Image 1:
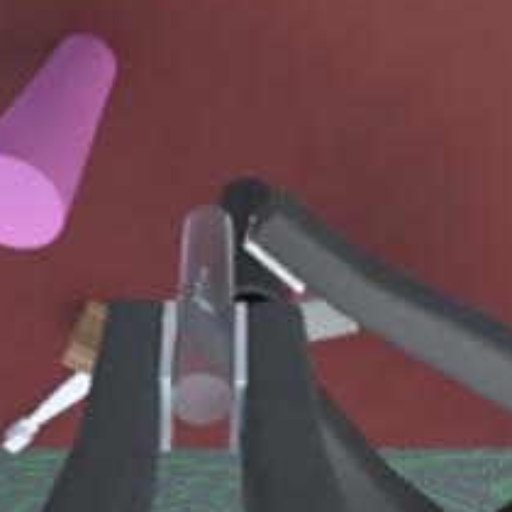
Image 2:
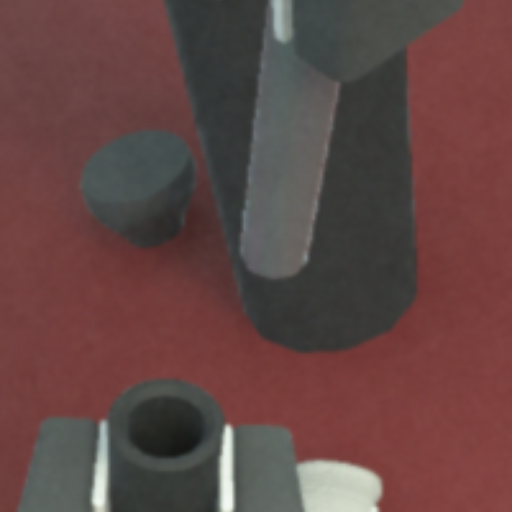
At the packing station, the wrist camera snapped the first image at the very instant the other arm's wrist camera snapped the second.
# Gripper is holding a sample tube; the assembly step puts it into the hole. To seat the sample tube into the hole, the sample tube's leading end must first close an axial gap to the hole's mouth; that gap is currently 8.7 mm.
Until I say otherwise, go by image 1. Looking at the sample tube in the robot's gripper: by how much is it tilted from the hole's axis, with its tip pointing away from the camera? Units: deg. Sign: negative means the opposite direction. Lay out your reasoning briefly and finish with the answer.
Tip at (208, 225)
50 mm back along its center line: (203, 367)
If it were straight, that would be at (203, 367)
The difference has a component of 0.0 px towards the camera
At about 5.19 px/mm, that's 0.0 / 5.19 = 0.0 mm
Its tail end leans asin(0.0 / 50) = 0° that way
Answer: 0
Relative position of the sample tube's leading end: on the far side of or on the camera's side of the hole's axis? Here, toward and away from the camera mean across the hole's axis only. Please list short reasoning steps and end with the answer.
Image 1: tip at (208, 225), hole at (249, 316)
Image 2: tip at (273, 257), hole at (166, 421)
Let g be the gap along the axis, d the offset away from image 1's camera, and s the offset to the right in image 1
s ≈ -8.7 mm
In image 1 it looks -18.6 mm out along the axis: 0.53 g + 0.85 d + 0.03 s = -18.6
In image 2 it looks 24.2 mm out along the axis: 0.64 g - 0.51 d - 0.58 s = 24.2
Solving: g = 8.5 mm, d = -26.9 mm
Answer: camera's side
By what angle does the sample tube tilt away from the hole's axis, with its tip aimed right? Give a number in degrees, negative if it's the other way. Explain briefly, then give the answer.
Tip at (208, 225)
50 mm back along its center line: (203, 367)
If it were straight, that would be at (203, 367)
The difference has a component of 0.0 px left
At about 6.32 px/mm, that's 0.0 / 6.32 = 0.0 mm
Its tail end leans asin(0.0 / 50) = 0° that way
Answer: 0
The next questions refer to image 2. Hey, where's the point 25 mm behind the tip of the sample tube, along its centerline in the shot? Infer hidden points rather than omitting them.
(296, 101)
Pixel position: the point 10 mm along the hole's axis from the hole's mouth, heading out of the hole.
(167, 372)
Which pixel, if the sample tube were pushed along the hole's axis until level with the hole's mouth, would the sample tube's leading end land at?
(266, 302)
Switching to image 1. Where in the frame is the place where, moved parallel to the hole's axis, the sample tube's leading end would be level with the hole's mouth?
(208, 206)
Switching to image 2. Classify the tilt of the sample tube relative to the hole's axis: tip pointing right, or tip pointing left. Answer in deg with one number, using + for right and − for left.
0
